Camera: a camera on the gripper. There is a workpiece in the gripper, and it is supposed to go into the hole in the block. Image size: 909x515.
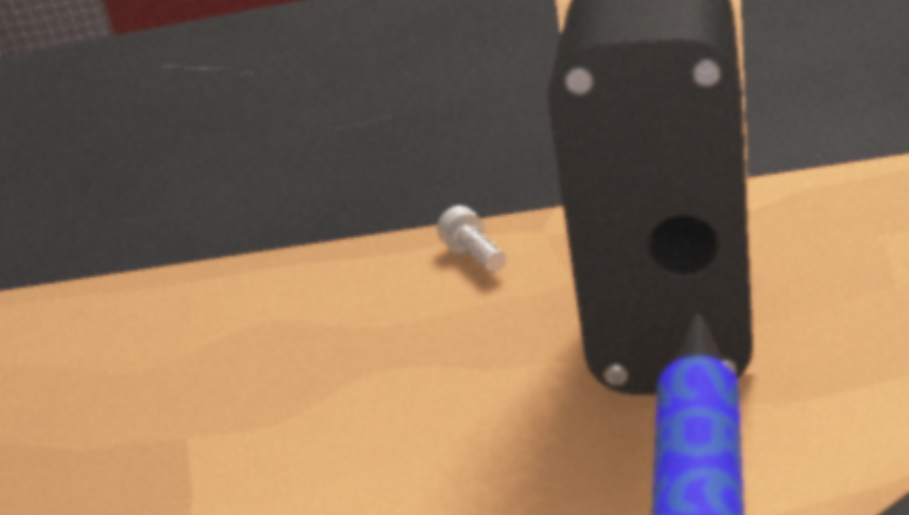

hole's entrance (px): (683, 246)
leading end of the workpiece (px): (697, 316)
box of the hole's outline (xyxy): [649, 216, 717, 275]
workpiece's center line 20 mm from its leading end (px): (698, 397)
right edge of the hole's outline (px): (717, 246)
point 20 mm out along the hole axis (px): (683, 309)
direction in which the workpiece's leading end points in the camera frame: [0.00, -0.59, 0.81]
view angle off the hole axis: 30°
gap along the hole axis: 29 mm
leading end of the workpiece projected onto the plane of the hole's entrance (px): (696, 223)

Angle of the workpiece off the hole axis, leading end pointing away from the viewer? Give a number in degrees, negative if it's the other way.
-1

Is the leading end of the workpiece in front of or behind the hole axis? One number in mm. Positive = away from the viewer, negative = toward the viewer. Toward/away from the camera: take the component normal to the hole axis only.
-4

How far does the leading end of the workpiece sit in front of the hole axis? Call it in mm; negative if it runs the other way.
4
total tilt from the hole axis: 1°
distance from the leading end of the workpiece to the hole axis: 5 mm
